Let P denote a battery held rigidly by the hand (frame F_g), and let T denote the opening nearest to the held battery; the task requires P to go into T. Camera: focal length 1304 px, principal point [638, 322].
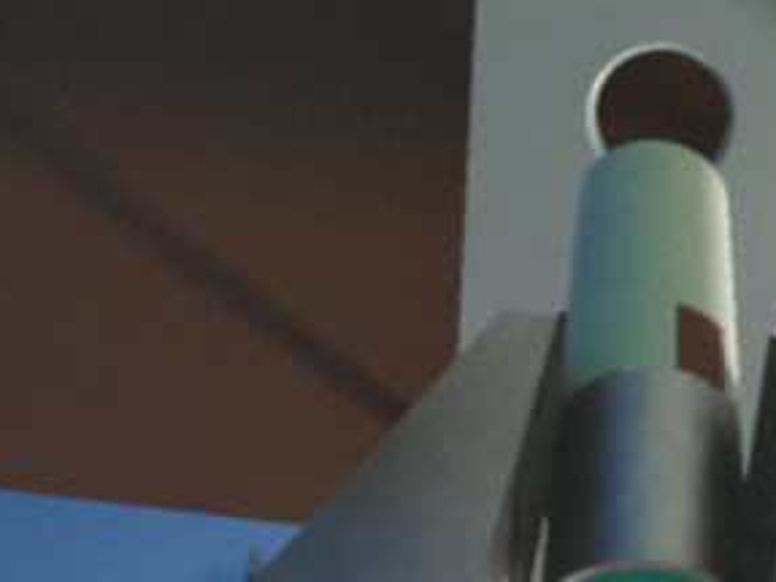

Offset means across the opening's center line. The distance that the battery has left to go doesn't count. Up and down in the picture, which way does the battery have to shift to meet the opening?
Up
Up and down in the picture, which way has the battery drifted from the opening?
Down
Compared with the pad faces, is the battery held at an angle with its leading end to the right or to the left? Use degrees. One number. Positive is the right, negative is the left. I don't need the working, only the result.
-4
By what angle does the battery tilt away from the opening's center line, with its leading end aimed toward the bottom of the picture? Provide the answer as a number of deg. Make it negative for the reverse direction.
-18
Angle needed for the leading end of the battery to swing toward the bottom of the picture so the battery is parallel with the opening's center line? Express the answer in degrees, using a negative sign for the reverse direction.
18
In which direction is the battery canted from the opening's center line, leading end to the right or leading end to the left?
Left
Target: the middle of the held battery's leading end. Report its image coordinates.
[651, 203]
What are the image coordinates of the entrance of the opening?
[660, 119]
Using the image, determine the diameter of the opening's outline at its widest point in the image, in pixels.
138
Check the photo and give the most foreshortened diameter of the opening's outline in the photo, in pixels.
135
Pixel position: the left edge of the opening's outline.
[592, 118]
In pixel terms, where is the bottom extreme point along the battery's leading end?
[651, 263]
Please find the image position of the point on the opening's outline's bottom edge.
[660, 185]
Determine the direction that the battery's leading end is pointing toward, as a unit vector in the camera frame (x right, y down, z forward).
[0.02, -0.64, 0.77]
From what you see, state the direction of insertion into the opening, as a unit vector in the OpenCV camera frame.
[0.06, -0.36, 0.93]
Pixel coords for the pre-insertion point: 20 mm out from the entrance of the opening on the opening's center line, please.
[651, 164]
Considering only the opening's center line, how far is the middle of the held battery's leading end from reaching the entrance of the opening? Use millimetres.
Can't tell exactly when looking along the axis: roughly 12 to 27 mm. A side view would help.
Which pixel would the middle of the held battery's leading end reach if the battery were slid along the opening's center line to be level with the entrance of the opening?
[661, 153]
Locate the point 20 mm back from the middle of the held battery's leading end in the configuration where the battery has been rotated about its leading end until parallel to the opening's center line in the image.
[638, 271]
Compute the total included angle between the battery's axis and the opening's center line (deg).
19
